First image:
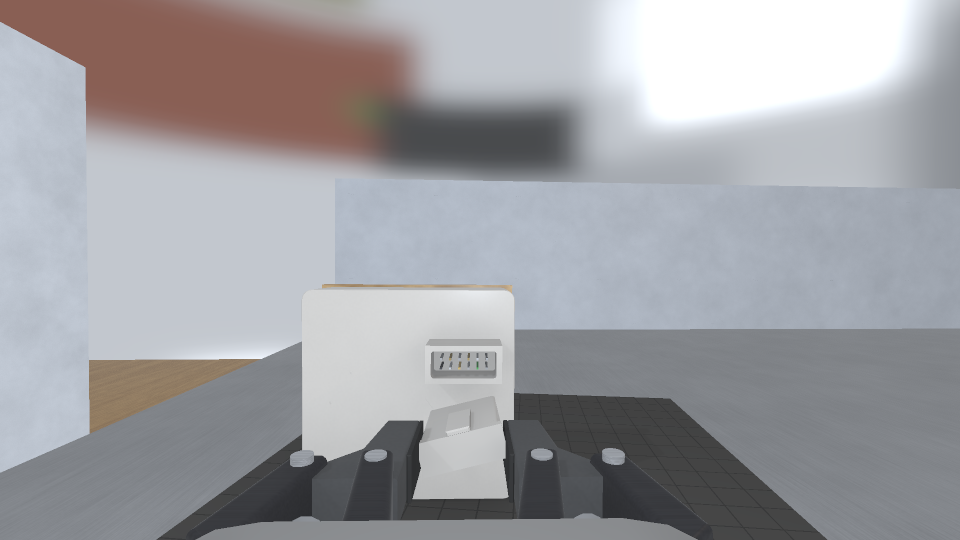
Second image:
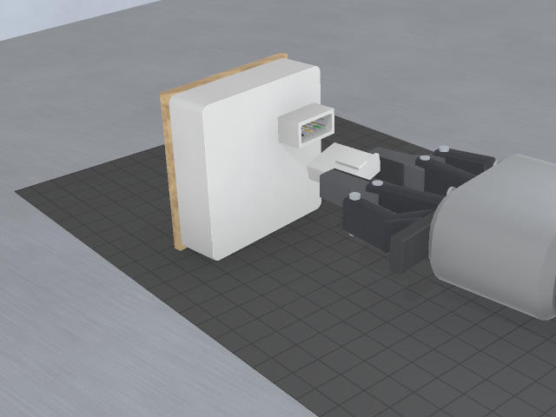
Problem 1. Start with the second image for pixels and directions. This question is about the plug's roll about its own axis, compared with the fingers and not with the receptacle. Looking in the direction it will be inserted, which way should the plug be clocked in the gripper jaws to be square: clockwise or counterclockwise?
Clockwise
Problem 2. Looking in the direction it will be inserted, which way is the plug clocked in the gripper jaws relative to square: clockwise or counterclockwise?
Counterclockwise
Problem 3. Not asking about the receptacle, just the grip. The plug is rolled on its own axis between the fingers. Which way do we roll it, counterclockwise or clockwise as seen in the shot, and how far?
Clockwise, 14°
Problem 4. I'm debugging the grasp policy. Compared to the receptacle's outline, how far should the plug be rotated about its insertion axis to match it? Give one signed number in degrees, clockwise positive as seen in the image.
14°
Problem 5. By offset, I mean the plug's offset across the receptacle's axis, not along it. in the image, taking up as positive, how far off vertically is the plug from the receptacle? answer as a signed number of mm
-13.5 mm
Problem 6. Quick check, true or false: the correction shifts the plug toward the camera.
True
